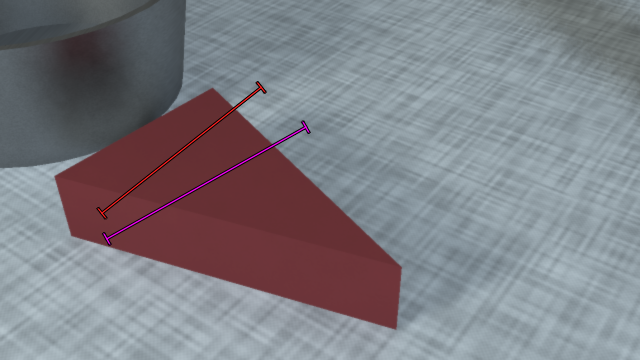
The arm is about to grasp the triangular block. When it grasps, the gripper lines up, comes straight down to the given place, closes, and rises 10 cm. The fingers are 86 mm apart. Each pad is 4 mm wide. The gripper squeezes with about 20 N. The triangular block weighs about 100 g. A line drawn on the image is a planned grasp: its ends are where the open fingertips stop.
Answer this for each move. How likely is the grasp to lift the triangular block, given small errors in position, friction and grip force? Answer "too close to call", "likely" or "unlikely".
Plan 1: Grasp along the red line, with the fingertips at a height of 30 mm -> unlikely
